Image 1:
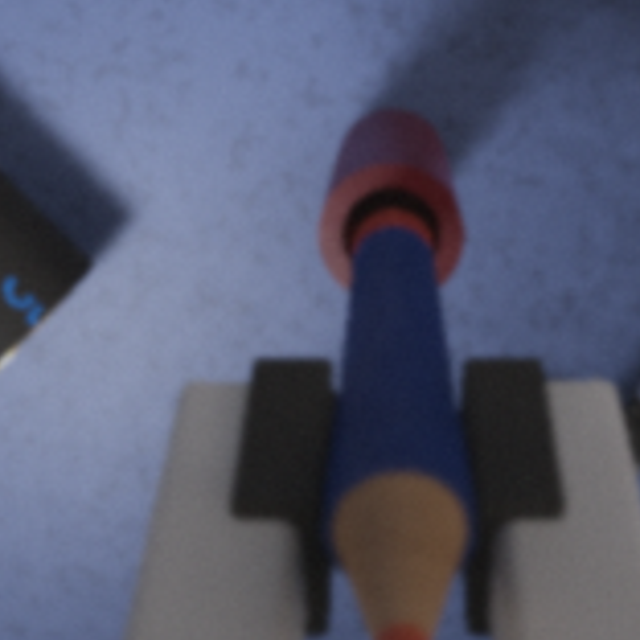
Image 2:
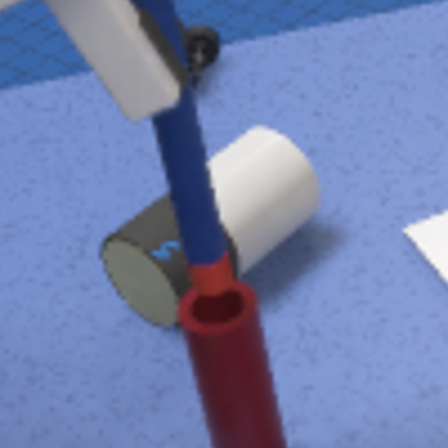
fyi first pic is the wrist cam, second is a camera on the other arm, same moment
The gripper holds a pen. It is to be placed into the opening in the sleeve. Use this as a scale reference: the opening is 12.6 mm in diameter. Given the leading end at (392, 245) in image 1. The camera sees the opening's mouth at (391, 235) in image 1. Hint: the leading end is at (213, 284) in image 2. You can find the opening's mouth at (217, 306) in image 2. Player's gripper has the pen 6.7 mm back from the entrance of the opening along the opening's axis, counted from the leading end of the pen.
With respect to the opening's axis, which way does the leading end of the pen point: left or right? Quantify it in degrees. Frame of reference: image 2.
0.0°
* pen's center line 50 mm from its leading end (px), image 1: (396, 383)
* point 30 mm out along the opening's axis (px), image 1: (390, 299)
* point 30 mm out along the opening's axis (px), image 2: (194, 203)
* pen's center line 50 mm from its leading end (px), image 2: (171, 101)
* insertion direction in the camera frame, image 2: [0.08, 0.77, 0.63]
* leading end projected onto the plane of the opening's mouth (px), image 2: (218, 306)
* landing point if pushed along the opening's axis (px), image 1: (393, 233)
